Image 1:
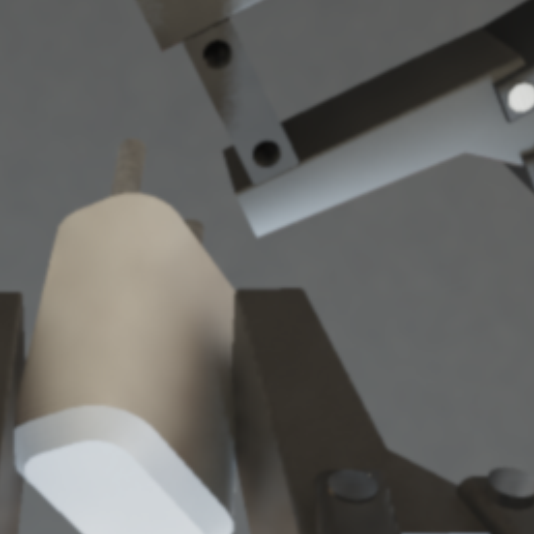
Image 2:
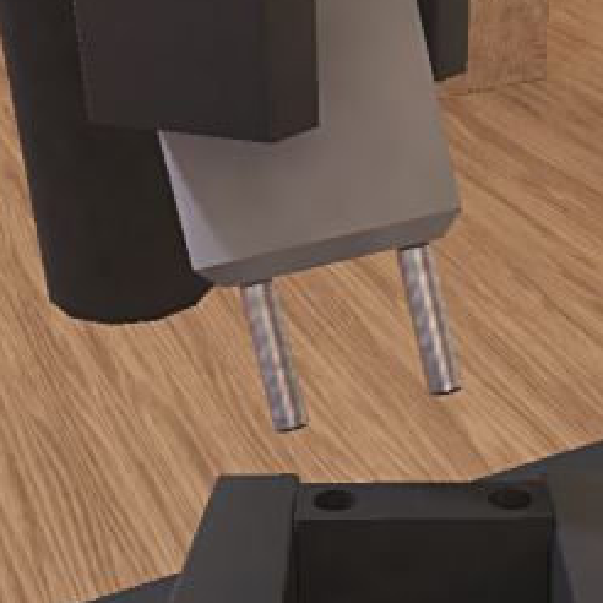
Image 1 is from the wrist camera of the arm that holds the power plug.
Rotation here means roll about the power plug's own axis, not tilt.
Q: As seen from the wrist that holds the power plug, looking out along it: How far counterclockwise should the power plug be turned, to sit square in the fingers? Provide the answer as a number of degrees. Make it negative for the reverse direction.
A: -32

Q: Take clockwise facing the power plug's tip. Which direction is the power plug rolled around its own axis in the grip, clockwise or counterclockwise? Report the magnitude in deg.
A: Clockwise, 32°

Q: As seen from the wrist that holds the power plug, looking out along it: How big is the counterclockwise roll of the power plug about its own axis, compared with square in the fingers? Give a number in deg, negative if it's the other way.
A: 32
